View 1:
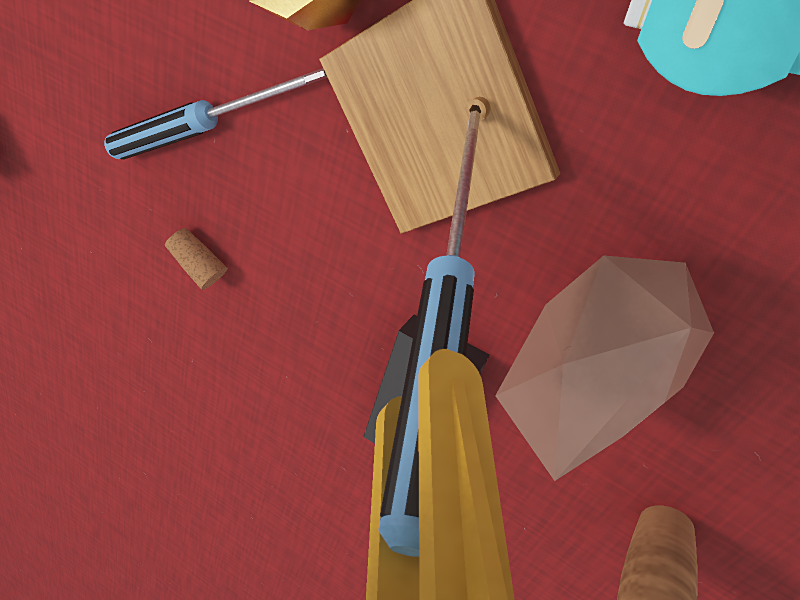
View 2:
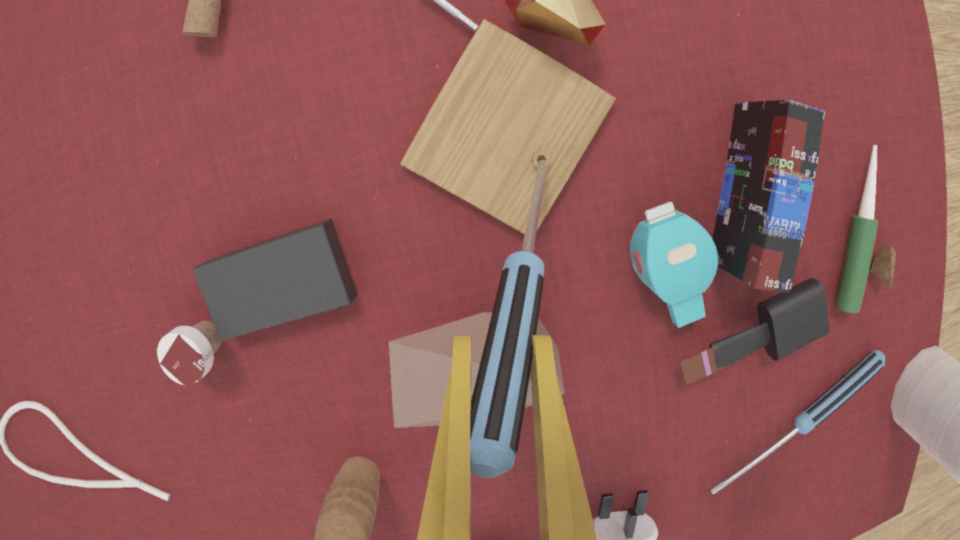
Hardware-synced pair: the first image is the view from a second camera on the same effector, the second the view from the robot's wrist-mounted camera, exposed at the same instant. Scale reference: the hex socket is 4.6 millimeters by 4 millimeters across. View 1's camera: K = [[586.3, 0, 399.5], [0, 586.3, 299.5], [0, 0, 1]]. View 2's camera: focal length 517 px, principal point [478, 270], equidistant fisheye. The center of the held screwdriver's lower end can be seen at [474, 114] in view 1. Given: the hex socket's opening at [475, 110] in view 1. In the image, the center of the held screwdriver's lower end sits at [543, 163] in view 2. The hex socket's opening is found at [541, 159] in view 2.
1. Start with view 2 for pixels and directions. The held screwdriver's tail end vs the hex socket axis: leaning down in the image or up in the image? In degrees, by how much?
down, 25.1°
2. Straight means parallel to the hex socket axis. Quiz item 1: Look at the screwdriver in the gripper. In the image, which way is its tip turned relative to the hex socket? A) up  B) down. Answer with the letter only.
A
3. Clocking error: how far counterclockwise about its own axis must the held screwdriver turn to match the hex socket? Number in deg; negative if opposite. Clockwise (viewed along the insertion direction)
-14.3
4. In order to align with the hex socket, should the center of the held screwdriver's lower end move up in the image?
yes
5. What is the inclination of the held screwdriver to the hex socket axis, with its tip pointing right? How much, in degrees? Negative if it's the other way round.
11.3
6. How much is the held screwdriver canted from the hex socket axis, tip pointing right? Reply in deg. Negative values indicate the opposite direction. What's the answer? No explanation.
11.3
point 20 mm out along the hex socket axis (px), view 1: [453, 123]
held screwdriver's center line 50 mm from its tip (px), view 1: [458, 219]
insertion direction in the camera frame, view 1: [0.45, -0.45, 0.77]
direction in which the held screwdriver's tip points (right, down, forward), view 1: [0.17, -0.79, 0.59]
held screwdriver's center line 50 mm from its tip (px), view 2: [531, 230]
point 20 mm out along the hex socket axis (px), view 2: [548, 162]
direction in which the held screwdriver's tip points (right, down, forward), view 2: [0.19, -0.64, 0.74]
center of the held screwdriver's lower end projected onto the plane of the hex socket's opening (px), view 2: [542, 162]
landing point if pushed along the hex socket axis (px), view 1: [478, 112]
